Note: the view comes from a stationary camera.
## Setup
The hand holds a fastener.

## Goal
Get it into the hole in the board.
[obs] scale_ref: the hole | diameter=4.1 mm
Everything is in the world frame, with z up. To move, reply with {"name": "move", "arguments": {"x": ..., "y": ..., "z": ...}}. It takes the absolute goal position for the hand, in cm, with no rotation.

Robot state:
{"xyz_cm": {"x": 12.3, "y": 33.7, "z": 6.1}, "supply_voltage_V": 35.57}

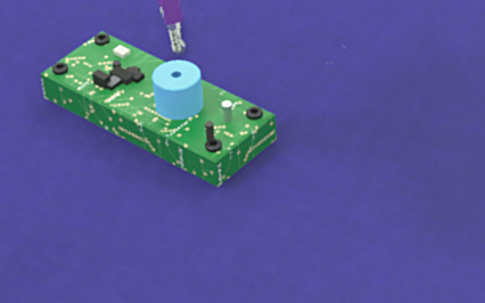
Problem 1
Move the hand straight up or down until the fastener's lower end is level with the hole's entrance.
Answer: {"name": "move", "arguments": {"x": 12.3, "y": 33.7, "z": 4.6}}
